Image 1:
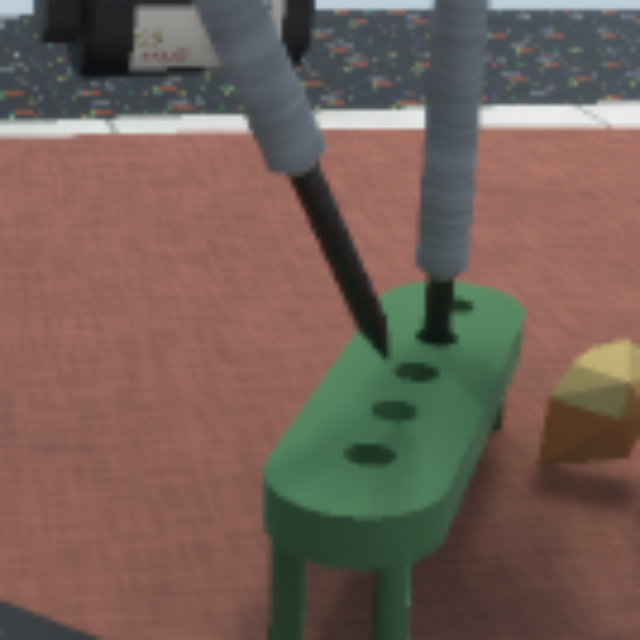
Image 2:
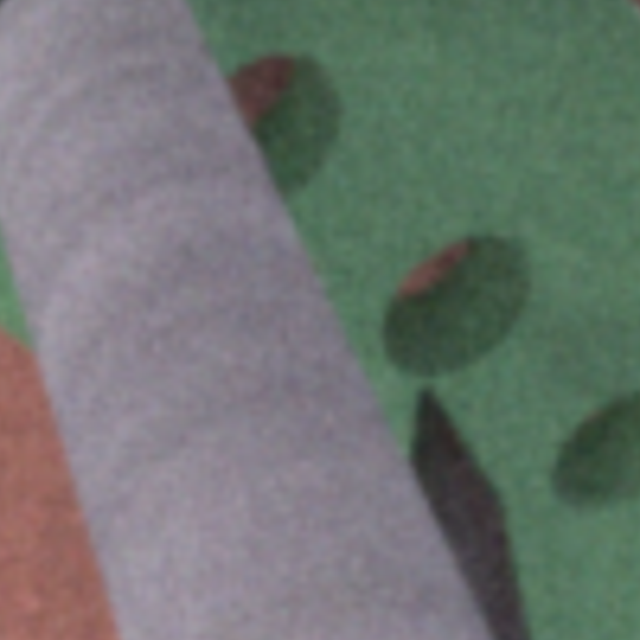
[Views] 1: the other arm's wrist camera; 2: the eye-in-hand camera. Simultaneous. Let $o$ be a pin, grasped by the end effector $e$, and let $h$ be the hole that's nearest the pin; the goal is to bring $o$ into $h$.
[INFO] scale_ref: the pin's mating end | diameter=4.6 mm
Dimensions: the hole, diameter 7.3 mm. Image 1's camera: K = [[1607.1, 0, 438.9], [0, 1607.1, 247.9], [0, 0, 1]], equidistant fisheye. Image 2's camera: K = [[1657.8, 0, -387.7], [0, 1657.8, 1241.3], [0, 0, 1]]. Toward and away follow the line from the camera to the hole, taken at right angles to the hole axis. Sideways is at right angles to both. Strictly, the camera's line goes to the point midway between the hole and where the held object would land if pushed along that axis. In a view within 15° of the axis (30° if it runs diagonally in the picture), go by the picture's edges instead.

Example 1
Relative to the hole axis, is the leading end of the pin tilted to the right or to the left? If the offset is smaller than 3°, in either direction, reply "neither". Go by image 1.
right
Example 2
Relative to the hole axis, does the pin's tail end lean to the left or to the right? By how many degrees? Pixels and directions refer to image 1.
22° left
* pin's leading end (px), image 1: (388, 359)
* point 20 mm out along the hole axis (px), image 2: (587, 546)
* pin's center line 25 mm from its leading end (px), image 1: (329, 228)
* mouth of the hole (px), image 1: (394, 411)
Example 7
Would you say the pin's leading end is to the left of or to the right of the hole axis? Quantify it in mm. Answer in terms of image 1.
1.5 mm left
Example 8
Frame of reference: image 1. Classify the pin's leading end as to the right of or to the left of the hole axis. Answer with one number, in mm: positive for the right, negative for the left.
-1.5
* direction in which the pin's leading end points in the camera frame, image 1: [0.31, 0.77, 0.55]
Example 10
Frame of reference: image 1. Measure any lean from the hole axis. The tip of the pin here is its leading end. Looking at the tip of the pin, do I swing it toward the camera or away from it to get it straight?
Toward
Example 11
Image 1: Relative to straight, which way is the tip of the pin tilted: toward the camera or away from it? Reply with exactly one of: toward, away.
away
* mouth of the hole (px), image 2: (455, 308)
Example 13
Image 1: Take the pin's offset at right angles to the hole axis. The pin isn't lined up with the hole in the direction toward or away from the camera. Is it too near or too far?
Too far
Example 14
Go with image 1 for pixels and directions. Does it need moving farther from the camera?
No.
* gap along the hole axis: 6.9 mm
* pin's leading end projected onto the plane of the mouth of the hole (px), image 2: (385, 313)
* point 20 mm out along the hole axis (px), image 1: (402, 285)
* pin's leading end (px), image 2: (424, 388)
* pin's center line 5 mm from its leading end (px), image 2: (443, 482)
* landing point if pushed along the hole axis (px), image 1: (385, 401)
